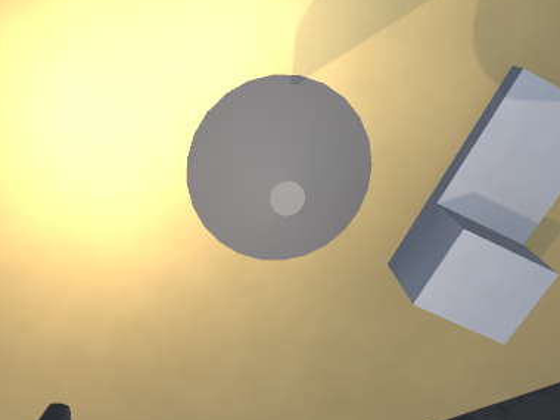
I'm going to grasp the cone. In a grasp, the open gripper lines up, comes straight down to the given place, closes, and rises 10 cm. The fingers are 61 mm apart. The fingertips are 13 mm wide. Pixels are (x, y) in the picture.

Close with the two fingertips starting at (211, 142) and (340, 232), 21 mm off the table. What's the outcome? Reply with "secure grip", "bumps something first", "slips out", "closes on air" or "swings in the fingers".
slips out
